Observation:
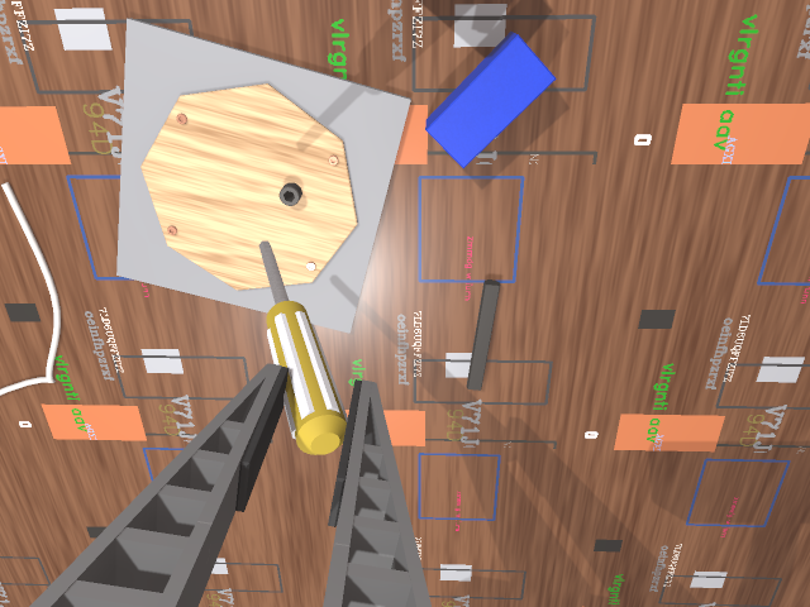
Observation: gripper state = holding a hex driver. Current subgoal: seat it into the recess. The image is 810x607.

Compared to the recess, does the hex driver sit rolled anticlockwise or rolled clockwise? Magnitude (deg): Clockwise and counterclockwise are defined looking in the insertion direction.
Can't tell exactly from this view: somewhere between 12 deg clockwise and 17 deg anticlockwise. A closer look or another angle would help.
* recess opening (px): [289, 196]
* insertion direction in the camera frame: [0.04, -0.46, 0.89]
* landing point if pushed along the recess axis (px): [287, 211]

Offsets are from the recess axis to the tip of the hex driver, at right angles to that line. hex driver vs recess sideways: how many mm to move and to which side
1.3 mm, right
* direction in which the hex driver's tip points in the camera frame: [-0.32, -0.52, 0.79]

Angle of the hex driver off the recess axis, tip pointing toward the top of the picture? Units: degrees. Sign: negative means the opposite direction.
+5

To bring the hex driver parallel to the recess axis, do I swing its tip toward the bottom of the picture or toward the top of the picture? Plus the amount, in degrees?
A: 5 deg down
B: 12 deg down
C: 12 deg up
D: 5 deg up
A
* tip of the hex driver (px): [264, 245]
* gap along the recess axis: 41.6 mm

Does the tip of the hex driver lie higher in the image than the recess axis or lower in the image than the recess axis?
lower

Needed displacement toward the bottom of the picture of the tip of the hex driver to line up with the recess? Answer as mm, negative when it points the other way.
-6.8
